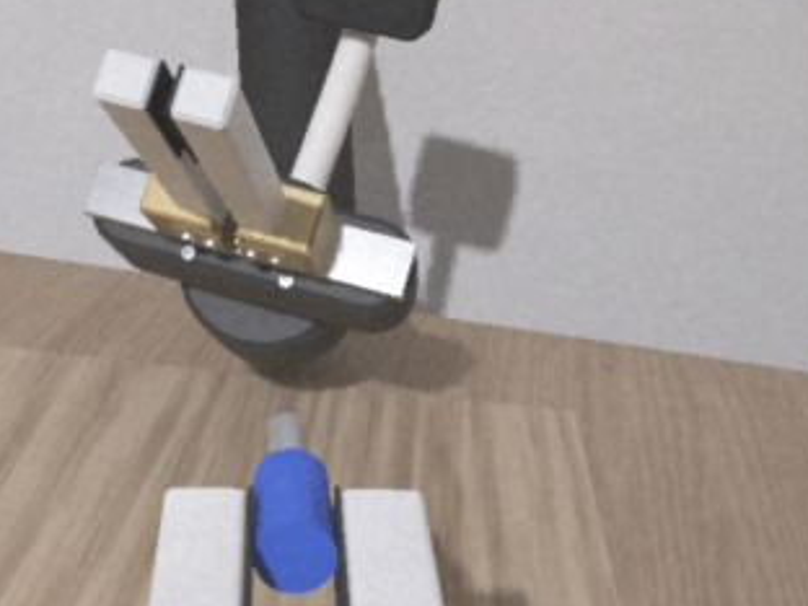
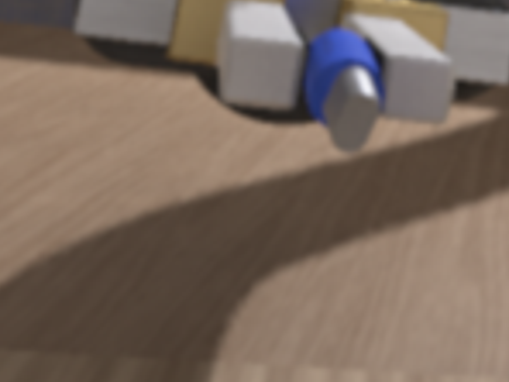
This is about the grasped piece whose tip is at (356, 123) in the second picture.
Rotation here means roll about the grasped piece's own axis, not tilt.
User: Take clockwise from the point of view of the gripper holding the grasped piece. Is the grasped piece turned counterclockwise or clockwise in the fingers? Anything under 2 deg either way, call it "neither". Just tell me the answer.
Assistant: Counterclockwise

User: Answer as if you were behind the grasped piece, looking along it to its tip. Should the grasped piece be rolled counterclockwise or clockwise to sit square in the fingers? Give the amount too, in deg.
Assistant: Clockwise, 15 deg

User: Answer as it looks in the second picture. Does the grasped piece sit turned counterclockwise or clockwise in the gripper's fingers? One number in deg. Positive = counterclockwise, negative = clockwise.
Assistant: -15
